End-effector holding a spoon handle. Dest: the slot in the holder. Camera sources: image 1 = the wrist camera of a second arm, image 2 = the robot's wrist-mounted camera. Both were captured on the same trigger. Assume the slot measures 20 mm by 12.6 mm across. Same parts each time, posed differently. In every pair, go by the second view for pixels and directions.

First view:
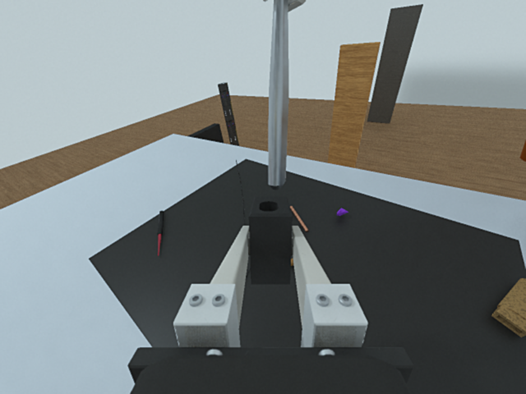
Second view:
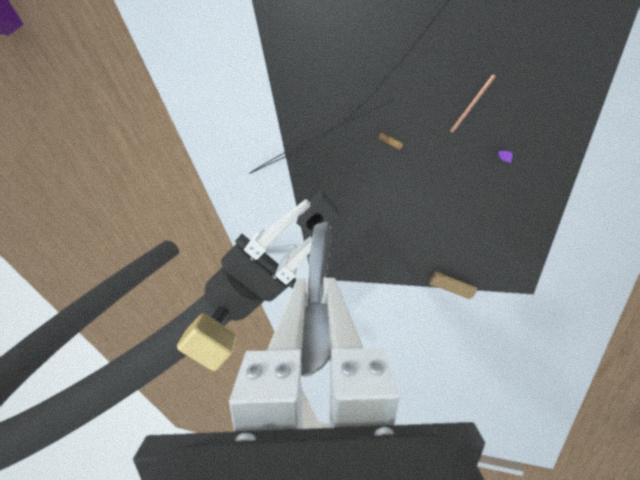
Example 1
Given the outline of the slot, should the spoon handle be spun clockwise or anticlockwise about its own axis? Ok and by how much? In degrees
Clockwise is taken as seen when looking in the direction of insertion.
26.1° anticlockwise
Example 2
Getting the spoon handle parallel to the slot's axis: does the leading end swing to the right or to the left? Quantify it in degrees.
3.8° left

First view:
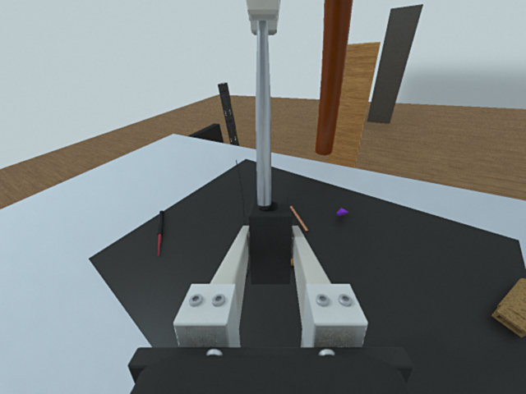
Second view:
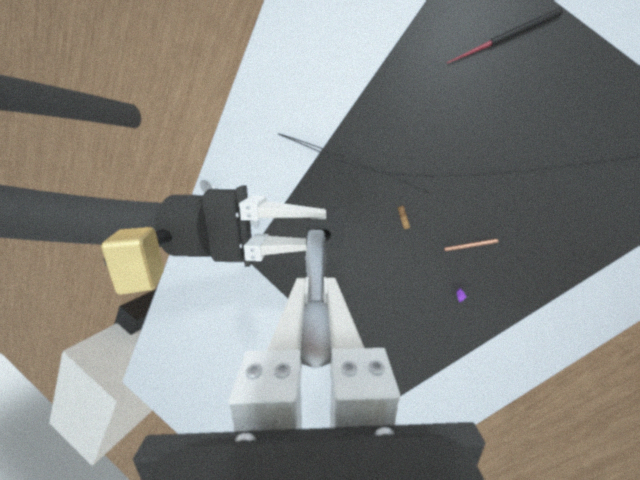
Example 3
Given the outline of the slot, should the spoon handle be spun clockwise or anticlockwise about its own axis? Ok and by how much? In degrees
0.0°
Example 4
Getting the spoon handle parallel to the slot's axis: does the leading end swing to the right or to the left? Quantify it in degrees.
0.0°
